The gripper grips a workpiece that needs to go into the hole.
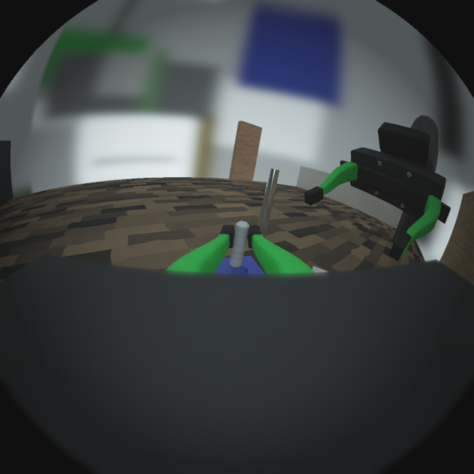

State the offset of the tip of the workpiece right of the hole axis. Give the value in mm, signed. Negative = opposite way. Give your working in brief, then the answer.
Leading end at [235, 265], hole at [242, 269]
Gap along the axis ≈ 2.7 mm
Pushed straight in, it lands at [234, 268]
Its miss has a component of 7.9 px left
Scale that way ≈ 1.37 px/mm
Offset = 7.9 / 1.37 = 5.8 mm
Answer: -5.8
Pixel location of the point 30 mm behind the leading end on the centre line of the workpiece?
[242, 227]
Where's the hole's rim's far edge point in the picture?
[243, 266]
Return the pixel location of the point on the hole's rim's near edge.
[241, 273]
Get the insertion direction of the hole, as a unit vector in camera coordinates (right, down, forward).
[-0.16, 0.89, 0.43]
